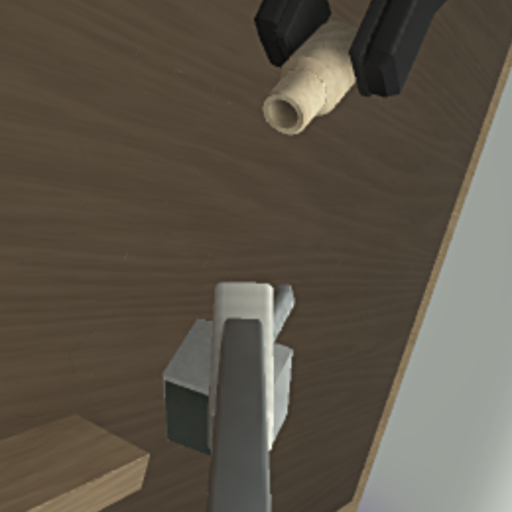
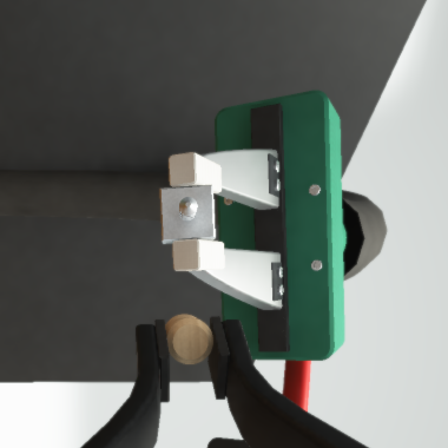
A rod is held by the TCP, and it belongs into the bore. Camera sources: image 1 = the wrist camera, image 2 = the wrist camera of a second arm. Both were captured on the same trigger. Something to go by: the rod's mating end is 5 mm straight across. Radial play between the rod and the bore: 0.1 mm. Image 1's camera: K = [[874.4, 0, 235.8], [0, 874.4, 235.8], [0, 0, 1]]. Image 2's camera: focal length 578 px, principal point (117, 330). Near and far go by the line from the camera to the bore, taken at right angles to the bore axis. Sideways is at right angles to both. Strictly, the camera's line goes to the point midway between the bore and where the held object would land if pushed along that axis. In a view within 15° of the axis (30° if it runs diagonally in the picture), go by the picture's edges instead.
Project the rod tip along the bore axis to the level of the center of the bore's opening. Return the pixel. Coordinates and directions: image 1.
(294, 277)
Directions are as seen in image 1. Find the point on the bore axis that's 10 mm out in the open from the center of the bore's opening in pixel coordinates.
(253, 147)
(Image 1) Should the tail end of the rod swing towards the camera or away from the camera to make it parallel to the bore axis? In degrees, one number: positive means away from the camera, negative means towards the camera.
+3
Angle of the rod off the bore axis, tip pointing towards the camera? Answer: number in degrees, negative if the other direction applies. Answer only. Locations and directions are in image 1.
-3
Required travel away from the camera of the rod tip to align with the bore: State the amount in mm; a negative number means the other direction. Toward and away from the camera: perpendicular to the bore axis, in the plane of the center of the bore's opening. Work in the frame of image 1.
-29.0
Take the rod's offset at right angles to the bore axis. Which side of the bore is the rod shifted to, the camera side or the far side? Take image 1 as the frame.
The far side, 29.0 mm.
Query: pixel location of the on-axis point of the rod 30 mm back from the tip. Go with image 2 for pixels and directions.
(186, 216)
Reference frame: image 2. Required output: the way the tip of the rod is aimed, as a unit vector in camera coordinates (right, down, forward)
[-0.11, 0.09, -0.99]
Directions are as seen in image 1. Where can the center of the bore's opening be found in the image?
(283, 114)
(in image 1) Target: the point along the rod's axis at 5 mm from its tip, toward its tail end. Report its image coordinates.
(277, 305)
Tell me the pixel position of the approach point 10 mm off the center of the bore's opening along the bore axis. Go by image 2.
(177, 328)
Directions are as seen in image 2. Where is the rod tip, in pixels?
(188, 204)
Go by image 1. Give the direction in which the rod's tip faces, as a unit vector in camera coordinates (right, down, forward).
[0.40, -0.60, 0.69]
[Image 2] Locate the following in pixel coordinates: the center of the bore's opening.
(180, 332)
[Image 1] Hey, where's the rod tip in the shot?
(287, 286)
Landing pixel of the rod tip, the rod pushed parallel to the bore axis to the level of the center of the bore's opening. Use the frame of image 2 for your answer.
(189, 203)
